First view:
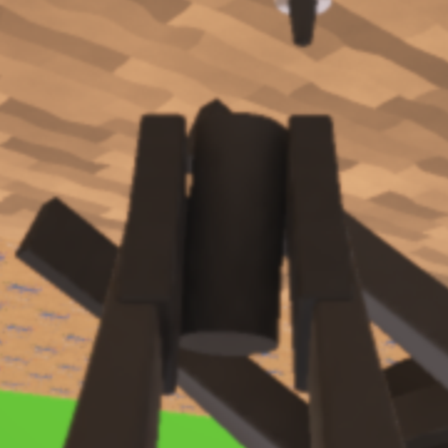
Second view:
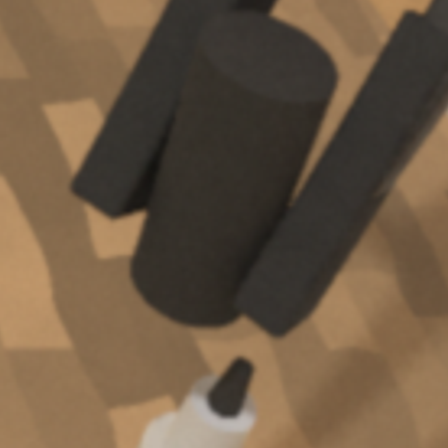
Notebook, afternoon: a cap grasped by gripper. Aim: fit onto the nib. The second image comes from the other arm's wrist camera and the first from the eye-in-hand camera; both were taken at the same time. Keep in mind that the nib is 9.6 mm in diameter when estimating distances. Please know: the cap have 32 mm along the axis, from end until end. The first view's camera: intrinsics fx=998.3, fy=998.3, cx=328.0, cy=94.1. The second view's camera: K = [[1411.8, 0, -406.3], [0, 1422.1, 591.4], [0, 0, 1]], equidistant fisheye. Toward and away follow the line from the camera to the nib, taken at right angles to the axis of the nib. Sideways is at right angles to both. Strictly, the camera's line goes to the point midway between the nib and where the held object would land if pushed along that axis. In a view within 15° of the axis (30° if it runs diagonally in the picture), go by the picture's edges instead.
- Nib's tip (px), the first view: x=302, y=42
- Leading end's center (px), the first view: x=242, y=131
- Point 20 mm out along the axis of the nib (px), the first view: x=302, y=166
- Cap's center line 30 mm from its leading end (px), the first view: x=228, y=332
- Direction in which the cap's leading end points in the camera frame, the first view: [0.03, -0.89, 0.45]
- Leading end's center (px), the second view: x=189, y=283
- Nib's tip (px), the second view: x=243, y=366
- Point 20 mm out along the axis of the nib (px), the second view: x=302, y=249
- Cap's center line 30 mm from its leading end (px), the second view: x=266, y=67
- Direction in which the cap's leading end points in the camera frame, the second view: [0.05, 0.52, 0.85]
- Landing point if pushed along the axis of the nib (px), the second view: x=159, y=352
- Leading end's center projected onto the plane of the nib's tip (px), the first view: x=244, y=60
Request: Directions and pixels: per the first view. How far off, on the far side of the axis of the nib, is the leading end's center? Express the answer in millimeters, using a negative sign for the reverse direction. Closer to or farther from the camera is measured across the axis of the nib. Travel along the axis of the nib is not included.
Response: 6.1
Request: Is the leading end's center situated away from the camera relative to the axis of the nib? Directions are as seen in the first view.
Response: Yes
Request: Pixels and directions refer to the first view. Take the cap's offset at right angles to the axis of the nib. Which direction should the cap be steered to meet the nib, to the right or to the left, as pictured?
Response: It should be steered to the right.
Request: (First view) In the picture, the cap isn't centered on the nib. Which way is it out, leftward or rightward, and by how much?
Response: Leftward, 8.8 mm
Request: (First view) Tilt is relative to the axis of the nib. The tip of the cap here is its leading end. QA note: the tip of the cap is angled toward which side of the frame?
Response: Right
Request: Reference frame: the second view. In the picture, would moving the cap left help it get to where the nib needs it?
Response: No
